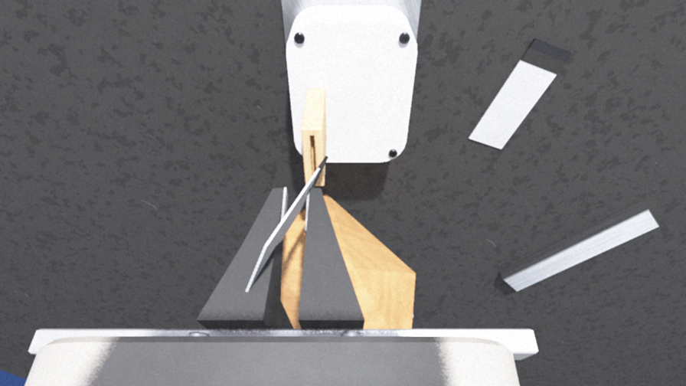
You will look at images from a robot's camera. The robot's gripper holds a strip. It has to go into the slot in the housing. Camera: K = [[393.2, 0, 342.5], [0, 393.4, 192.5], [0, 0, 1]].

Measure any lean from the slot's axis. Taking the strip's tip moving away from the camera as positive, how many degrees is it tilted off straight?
10°
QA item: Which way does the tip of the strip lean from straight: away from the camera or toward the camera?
The tip leans 10° away from the camera.
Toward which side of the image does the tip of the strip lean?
Right
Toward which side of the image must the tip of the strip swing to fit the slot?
Left
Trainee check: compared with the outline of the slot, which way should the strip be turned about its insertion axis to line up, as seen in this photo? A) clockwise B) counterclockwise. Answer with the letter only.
B
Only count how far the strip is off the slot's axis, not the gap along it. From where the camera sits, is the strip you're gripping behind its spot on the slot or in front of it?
Behind
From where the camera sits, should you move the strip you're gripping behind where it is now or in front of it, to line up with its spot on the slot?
In front
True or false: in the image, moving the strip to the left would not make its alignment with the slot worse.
True
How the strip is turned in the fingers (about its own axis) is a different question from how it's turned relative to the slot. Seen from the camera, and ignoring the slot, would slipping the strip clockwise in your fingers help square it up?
No
